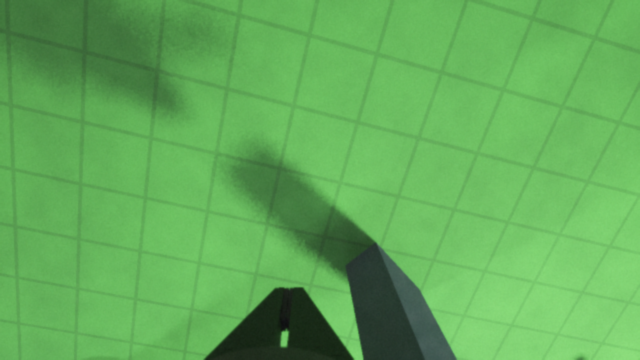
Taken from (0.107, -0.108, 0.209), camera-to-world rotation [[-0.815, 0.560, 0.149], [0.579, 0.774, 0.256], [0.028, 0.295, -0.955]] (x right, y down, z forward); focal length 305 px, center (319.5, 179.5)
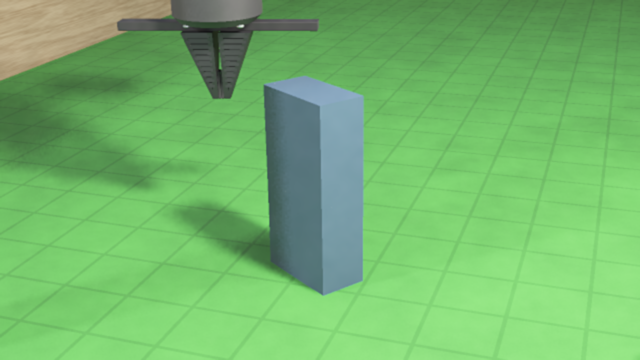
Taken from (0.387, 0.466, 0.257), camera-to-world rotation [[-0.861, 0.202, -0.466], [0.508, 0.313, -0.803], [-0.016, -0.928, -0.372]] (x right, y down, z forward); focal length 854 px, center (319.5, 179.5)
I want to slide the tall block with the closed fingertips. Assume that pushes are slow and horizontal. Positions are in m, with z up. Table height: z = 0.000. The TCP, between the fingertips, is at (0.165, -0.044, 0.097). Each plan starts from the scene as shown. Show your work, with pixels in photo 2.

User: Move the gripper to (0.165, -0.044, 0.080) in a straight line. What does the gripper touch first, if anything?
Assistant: Path of the gripper's tip: (222, 97) to (223, 120)
Height above the table: 0.097 m to 0.080 m
Nothing is in the way.
Answer: Nothing

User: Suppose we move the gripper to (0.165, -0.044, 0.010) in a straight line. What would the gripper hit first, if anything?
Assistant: Path of the gripper's tip: (222, 97) to (229, 215)
Height above the table: 0.097 m to 0.010 m
Nothing is in the way.
Answer: Nothing
